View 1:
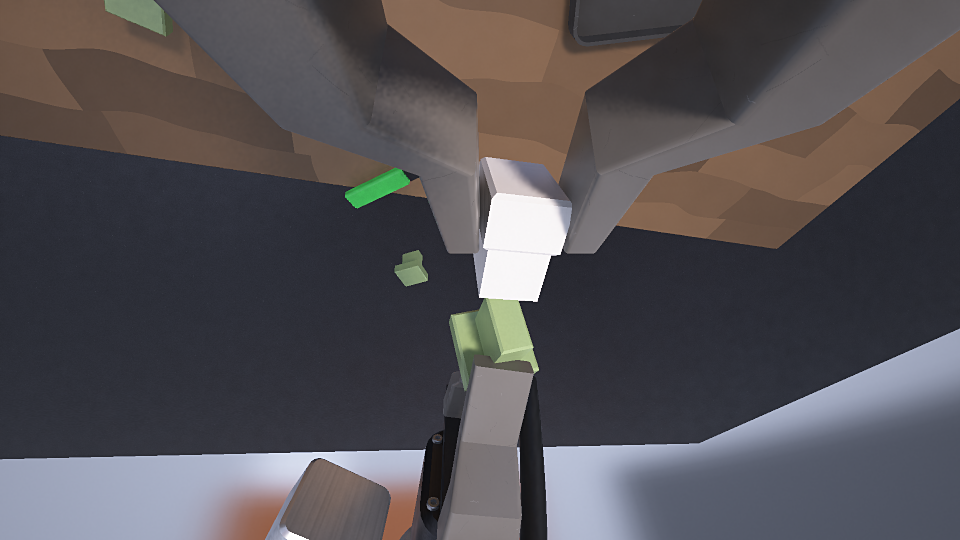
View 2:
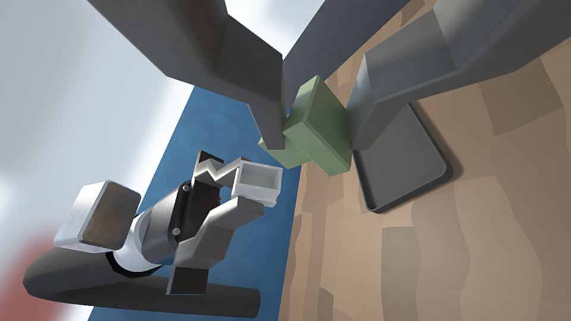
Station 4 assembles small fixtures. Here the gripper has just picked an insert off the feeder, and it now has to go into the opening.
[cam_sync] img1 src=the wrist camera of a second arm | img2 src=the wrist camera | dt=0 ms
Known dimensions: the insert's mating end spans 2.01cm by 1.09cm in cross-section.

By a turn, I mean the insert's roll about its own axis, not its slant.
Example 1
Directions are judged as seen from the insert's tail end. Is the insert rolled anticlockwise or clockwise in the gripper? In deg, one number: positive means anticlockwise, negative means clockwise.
-18.9
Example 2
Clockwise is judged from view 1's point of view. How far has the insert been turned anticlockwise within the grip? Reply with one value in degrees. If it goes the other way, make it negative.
18.9
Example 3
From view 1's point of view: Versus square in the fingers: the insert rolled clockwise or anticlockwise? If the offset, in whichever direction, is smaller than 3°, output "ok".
anticlockwise
